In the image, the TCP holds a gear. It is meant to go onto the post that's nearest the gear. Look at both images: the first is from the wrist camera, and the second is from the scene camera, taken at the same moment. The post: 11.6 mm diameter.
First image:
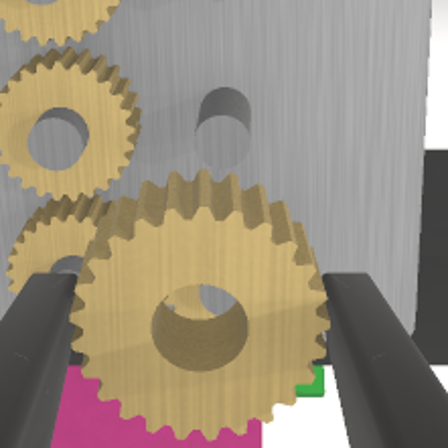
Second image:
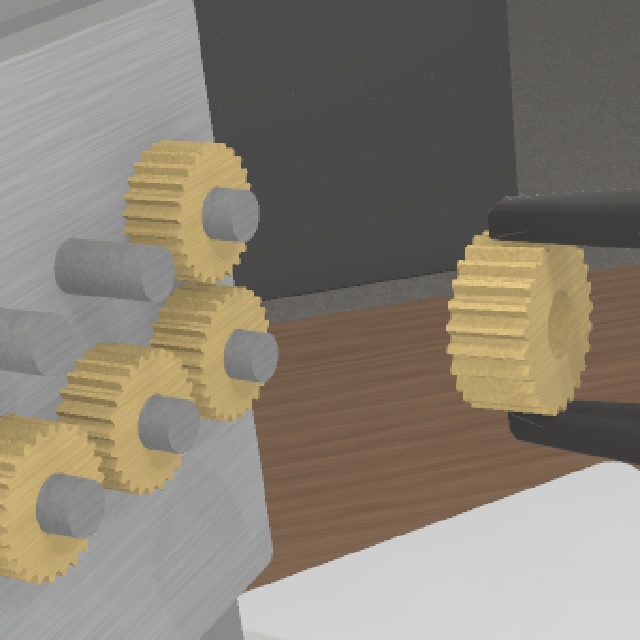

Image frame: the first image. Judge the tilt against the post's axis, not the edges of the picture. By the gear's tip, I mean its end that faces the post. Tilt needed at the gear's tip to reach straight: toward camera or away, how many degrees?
Toward, 2°
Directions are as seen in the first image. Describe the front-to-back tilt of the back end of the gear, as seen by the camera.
Leaning toward the camera
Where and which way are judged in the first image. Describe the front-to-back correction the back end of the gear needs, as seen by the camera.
Leaning away from the camera
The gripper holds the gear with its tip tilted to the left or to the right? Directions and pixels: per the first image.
The tip is tilted to the left.
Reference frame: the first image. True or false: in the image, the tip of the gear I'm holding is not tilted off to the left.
False
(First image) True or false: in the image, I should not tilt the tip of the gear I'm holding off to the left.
True
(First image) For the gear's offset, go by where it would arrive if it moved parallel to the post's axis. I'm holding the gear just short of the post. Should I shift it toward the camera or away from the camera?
I should shift it away from the camera.
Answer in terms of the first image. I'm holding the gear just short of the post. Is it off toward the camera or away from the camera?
It's off toward the camera.
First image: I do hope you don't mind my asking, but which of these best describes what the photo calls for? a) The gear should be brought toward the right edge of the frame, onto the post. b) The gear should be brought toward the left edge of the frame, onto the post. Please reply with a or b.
a
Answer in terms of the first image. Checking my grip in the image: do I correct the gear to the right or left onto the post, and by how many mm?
Right, 1.1 mm
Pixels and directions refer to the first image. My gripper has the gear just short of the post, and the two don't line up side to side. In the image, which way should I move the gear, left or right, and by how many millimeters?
Right, 1.1 mm
